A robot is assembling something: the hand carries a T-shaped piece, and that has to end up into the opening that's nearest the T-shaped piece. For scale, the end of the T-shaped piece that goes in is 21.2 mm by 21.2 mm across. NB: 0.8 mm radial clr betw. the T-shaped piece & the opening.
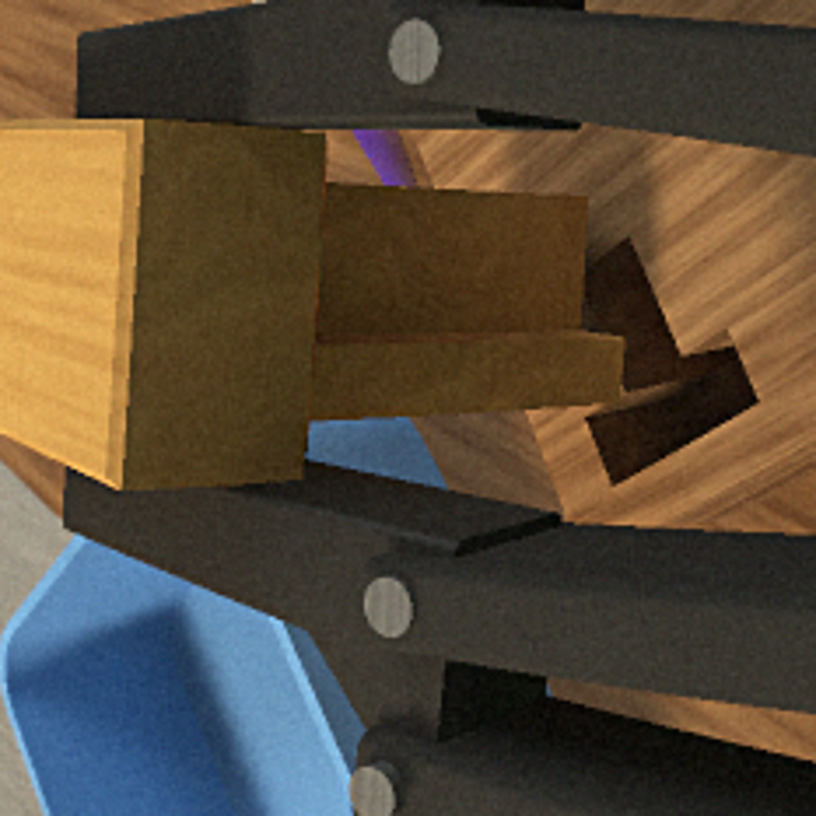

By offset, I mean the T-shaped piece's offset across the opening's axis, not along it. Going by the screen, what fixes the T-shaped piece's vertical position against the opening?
Bring it lower
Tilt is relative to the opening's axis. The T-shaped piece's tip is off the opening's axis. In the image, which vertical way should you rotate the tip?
Up
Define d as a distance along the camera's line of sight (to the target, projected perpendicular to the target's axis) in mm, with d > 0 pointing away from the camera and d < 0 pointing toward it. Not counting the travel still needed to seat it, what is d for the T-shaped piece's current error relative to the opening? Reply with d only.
7.5
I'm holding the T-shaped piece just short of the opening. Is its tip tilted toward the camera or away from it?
Toward the camera.
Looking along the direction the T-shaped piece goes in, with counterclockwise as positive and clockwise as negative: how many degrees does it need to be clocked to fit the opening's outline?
32°
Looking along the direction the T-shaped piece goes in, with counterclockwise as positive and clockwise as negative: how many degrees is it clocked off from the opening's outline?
-32°
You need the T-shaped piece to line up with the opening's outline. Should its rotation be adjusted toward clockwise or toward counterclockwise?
It should be adjusted toward counterclockwise.
